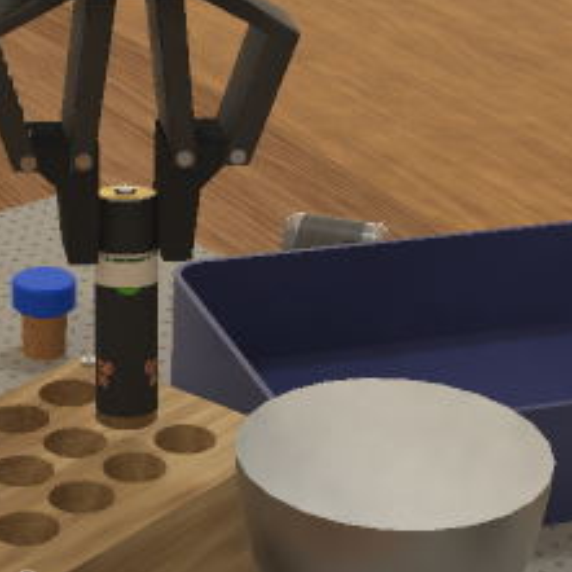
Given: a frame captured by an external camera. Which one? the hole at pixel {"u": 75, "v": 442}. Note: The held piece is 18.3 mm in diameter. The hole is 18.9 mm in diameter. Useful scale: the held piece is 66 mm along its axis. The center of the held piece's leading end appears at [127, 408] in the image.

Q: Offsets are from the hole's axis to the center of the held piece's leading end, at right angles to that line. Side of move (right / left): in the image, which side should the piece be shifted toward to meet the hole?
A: Left
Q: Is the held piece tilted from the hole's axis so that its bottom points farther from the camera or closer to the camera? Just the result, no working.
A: Closer
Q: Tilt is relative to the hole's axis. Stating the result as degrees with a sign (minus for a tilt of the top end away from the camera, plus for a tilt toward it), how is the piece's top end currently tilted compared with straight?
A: -9°
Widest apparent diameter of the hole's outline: 64 px
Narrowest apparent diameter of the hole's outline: 30 px
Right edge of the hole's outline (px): [107, 442]
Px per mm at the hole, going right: 3.4
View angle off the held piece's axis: 72°
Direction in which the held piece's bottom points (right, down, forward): [-0.02, 0.96, 0.26]
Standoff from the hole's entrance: 11 mm
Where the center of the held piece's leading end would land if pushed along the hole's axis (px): [126, 443]
